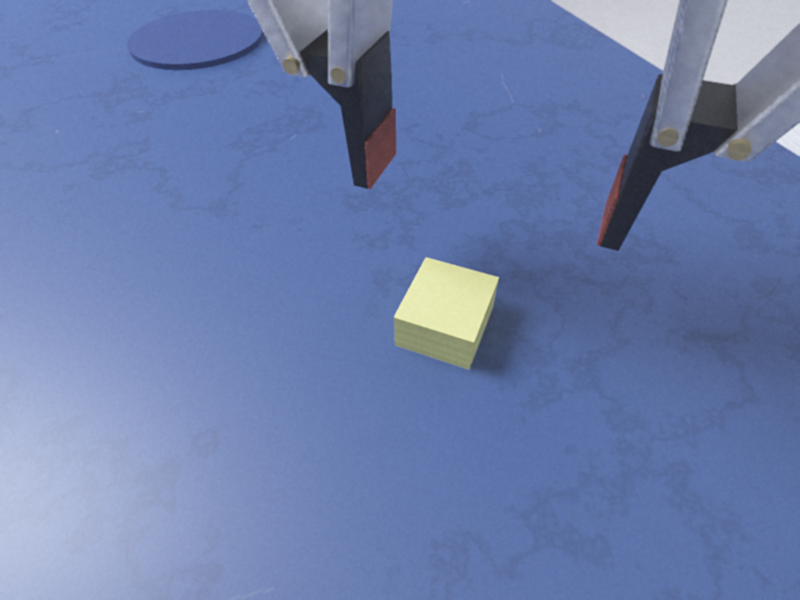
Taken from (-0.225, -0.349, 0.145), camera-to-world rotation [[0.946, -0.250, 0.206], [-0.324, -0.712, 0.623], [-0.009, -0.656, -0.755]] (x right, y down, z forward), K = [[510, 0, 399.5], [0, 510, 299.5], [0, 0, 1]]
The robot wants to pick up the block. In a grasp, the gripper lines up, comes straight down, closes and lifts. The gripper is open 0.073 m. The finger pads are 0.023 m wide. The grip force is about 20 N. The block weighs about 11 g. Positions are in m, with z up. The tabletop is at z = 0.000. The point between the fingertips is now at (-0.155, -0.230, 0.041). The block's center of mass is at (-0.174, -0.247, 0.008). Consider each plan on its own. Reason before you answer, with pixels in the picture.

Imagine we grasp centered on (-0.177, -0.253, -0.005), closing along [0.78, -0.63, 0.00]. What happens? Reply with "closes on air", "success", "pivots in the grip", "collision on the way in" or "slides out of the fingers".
Open fingertips: (350, 321) and (545, 378)
Their height above the table: -0.005 m
Way in: a finger hits the table at (556, 346).
Answer: collision on the way in

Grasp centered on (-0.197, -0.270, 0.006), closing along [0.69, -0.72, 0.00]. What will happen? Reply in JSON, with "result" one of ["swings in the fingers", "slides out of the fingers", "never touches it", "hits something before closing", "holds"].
Open fingertips: (309, 344) and (518, 437)
Their height above the table: 0.006 m
Way in: clear.
Between the pads: nothing. They close 0.006 m to the side of it.
Answer: {"result": "never touches it"}

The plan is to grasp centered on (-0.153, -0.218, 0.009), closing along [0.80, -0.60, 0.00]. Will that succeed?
Open fingertips: (380, 223) and (564, 262)
Their height above the table: 0.009 m
Way in: clear.
Between the pads: nothing. They close 0.008 m to the side of it.
Answer: No

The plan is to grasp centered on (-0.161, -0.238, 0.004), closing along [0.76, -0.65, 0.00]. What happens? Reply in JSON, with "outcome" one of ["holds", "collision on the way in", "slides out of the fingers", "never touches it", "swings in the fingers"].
Open fingertips: (377, 266) and (569, 319)
Their height above the table: 0.004 m
Way in: clear.
The fingers overlap it by 0.011 m from their tips.
Width at the pads: 0.027 m
Once gripped, the pads press on it head-on.
Weight: about 11 g
Center of mass: (446, 311), 0.011 m horizontally from the middle of where it's gripped
The pads can hold that.
Answer: {"outcome": "holds"}

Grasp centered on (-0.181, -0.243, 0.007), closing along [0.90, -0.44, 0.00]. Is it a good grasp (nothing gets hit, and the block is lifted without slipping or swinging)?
Open fingertips: (321, 302) and (528, 320)
Their height above the table: 0.007 m
Way in: clear.
The fingers overlap it by 0.009 m from their tips.
Width at the pads: 0.027 m
Once gripped, the pads press on it head-on.
Weight: about 11 g
Center of mass: (446, 311), 0.000 m horizontally from the middle of where it's gripped
The pads can hold that.
Answer: Yes
